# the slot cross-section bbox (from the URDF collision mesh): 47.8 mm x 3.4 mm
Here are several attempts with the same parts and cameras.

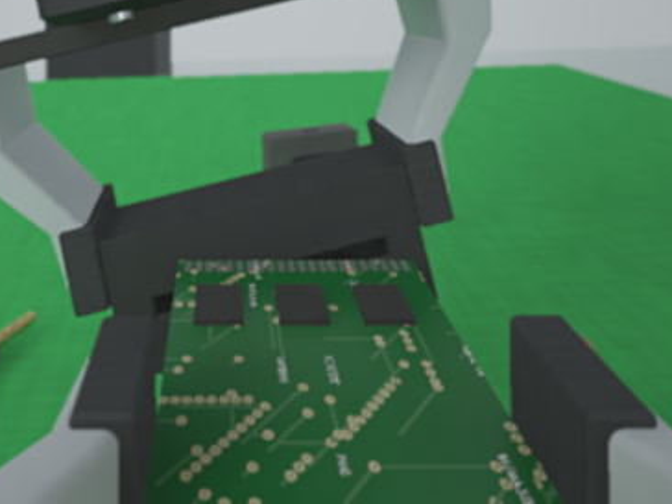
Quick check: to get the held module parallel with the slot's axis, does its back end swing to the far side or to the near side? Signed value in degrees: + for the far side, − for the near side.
-4

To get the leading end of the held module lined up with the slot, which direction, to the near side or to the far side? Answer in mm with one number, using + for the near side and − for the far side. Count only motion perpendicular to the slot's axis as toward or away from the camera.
-1.7

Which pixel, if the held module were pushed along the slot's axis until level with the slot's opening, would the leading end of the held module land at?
(293, 260)

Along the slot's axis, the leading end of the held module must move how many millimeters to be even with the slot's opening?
1.4 mm

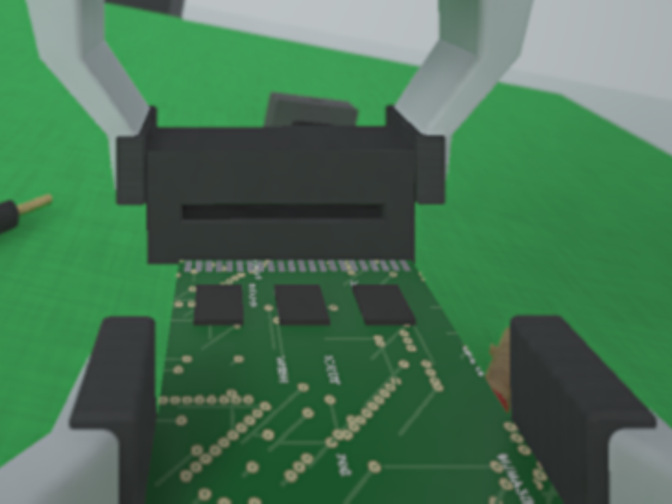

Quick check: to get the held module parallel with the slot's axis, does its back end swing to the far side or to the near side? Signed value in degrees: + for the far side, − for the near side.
0

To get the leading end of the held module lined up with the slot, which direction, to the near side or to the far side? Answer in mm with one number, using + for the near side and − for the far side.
0.0

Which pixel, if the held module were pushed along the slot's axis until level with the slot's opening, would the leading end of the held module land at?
(283, 213)

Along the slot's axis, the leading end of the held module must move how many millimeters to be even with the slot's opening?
21.8 mm

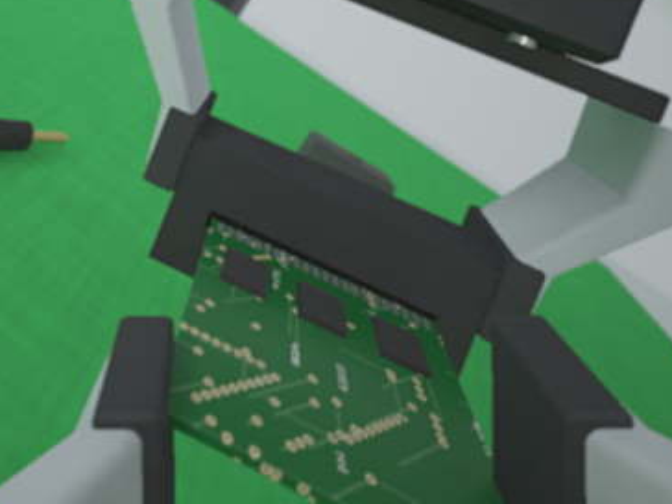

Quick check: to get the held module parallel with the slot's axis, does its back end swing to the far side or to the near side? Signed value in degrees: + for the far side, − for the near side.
0

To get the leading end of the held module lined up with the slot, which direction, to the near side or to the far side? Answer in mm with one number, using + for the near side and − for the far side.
-0.5

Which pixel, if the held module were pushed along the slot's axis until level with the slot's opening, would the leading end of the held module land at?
(318, 269)

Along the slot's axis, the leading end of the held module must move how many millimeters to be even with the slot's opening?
0.9 mm

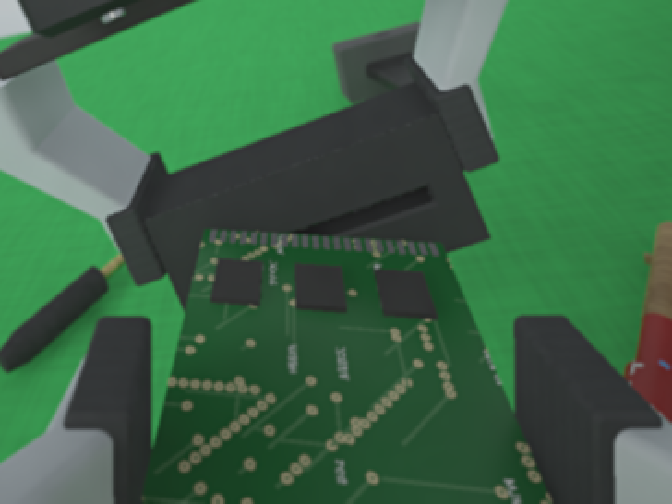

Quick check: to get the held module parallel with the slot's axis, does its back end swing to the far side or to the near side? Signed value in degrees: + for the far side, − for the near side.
-2

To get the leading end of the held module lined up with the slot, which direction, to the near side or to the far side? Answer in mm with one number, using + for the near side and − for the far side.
-0.3

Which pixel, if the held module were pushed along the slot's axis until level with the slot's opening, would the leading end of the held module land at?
(319, 233)

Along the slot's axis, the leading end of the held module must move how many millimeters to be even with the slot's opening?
2.0 mm

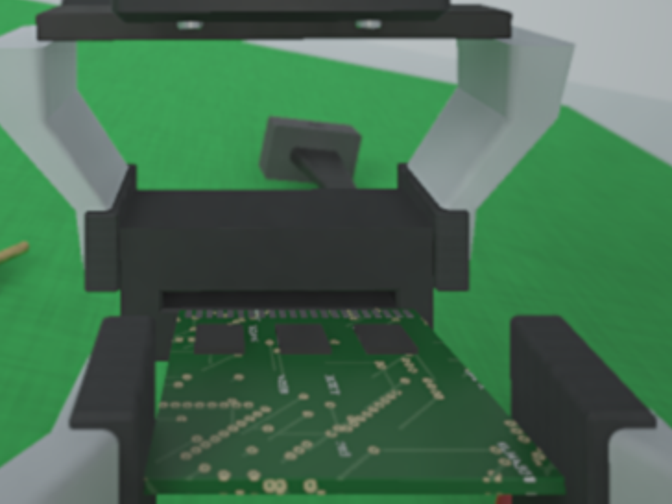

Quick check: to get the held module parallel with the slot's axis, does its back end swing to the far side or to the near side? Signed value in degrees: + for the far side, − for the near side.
14

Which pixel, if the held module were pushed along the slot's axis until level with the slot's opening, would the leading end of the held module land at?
(294, 300)

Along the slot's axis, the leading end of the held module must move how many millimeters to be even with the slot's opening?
4.3 mm
